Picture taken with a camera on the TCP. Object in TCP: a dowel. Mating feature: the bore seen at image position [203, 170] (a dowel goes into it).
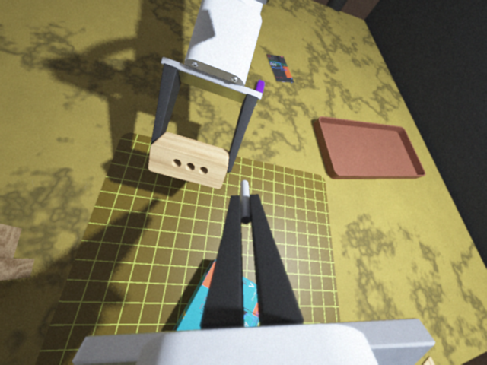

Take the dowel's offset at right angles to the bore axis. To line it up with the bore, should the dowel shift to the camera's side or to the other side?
the other side
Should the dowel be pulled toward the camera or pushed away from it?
pushed
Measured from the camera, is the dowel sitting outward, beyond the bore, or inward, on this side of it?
Inward
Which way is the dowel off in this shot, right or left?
It's off to the right.
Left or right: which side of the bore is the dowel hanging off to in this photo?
right
